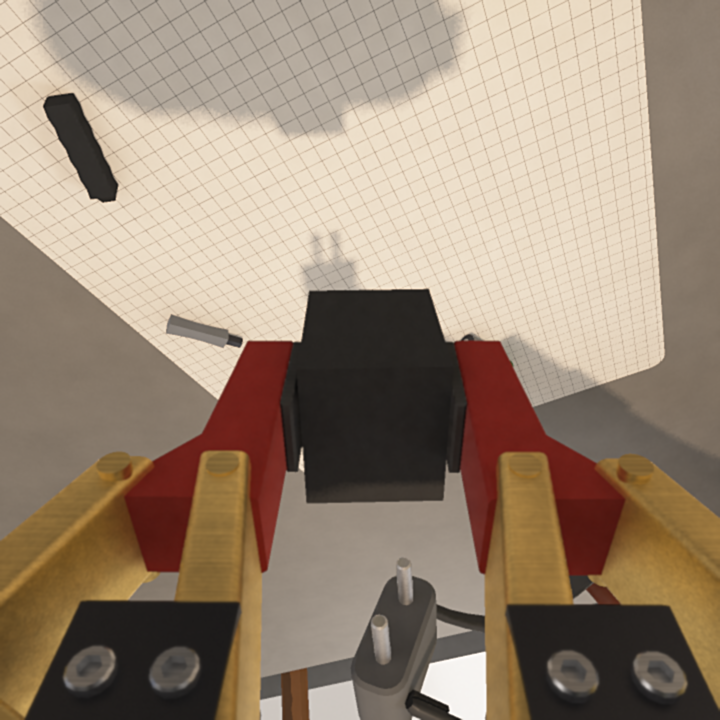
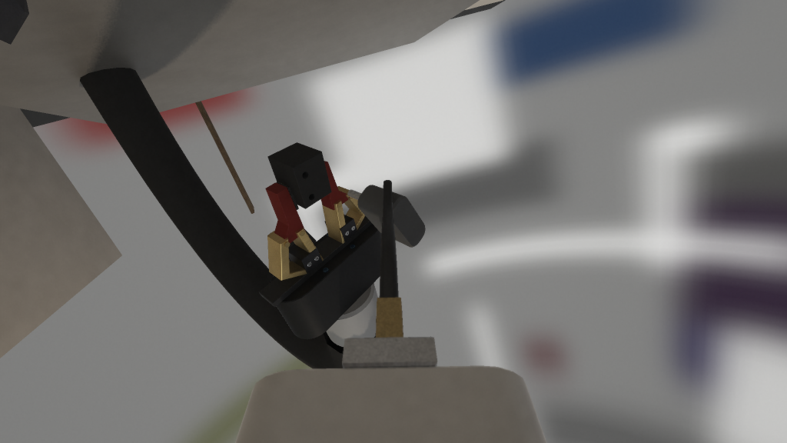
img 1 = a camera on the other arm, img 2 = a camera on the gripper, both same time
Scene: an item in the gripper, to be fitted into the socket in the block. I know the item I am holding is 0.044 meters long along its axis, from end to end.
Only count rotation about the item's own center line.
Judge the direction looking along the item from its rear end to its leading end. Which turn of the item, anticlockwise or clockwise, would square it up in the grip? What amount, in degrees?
29° clockwise
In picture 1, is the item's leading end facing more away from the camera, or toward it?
toward
